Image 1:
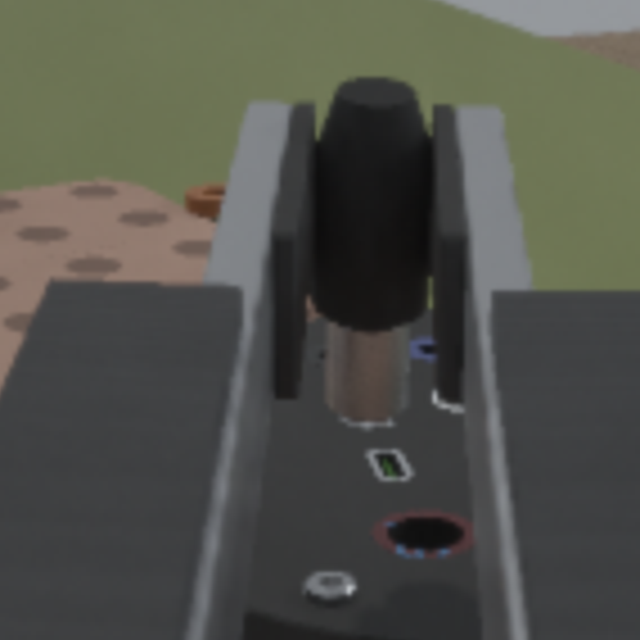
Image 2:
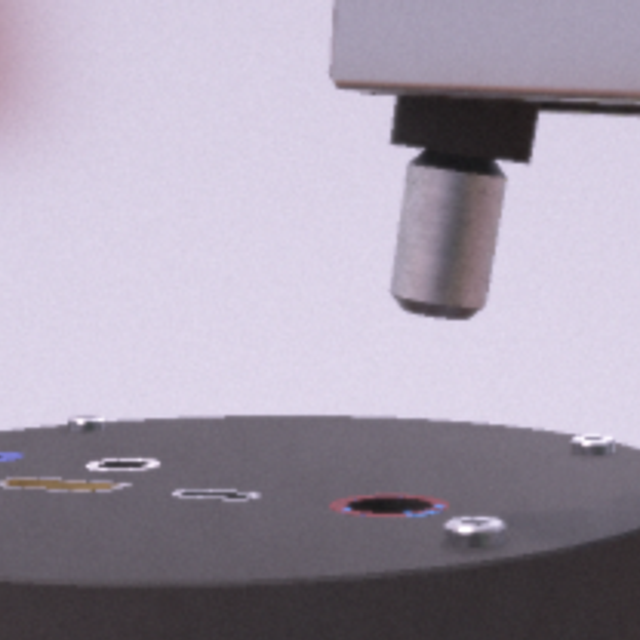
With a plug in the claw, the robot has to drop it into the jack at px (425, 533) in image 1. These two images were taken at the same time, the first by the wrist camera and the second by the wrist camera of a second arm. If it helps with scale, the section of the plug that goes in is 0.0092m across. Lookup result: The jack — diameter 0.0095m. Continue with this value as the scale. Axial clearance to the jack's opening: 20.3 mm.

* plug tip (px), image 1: (366, 410)
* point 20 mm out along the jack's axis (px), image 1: (428, 383)
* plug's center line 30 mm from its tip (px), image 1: (373, 168)
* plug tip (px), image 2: (435, 313)
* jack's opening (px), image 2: (389, 505)
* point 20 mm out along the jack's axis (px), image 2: (390, 311)
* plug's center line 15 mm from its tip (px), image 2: (461, 142)
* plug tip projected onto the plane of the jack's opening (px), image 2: (432, 526)
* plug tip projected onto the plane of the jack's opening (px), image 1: (366, 568)
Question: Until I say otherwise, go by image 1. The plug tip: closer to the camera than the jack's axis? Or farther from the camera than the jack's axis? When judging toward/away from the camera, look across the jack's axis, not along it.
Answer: closer
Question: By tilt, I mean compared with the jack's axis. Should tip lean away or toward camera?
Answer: toward
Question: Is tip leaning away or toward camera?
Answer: away
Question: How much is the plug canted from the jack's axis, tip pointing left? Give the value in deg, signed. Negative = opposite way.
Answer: 1
